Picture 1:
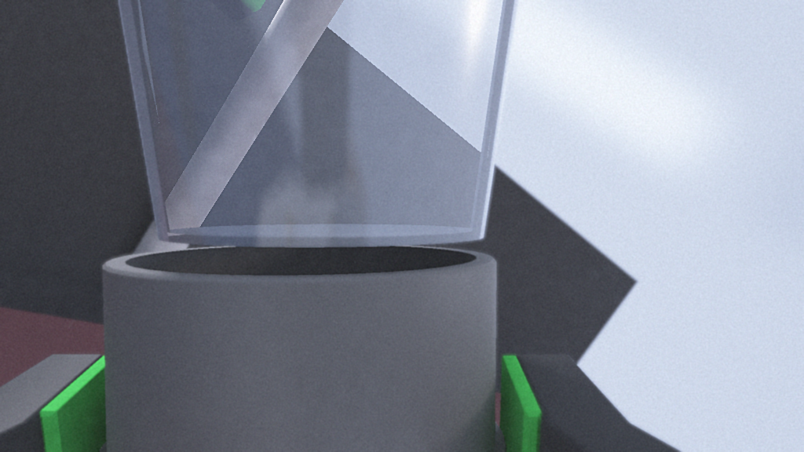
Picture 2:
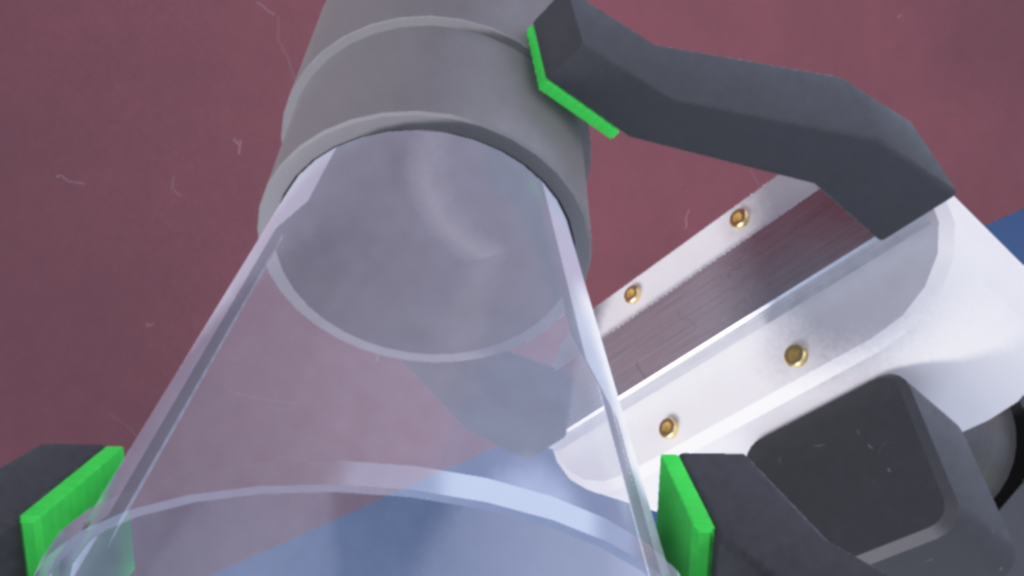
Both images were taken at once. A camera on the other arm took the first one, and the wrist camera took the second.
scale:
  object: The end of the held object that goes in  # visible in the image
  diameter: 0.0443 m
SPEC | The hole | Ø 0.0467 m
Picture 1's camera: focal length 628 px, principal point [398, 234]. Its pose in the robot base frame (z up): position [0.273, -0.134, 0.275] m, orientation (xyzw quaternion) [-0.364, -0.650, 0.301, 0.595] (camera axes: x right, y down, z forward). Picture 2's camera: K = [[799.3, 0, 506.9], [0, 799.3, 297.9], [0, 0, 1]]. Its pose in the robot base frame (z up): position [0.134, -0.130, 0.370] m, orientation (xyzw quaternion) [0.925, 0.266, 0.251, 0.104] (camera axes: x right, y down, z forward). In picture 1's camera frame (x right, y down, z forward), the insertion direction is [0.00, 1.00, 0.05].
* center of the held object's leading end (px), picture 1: [325, 236]
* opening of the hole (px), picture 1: [307, 255]
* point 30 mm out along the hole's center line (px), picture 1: [306, 37]
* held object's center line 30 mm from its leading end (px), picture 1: [324, 20]
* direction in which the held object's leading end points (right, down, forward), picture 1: [0.00, 1.00, 0.05]
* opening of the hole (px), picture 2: [425, 256]
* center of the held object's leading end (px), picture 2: [425, 254]
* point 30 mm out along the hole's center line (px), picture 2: [407, 411]
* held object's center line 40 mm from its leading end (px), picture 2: [396, 484]
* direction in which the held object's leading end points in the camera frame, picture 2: [0.01, -0.71, 0.71]
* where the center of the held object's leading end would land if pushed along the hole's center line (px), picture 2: [427, 243]
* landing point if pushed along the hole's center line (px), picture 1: [325, 255]

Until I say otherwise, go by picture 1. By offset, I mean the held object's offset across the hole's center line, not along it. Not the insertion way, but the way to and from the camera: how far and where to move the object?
1.2 mm closer to the camera

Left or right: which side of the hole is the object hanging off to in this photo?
right

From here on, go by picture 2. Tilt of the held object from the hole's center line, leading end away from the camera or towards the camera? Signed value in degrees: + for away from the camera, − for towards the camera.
0
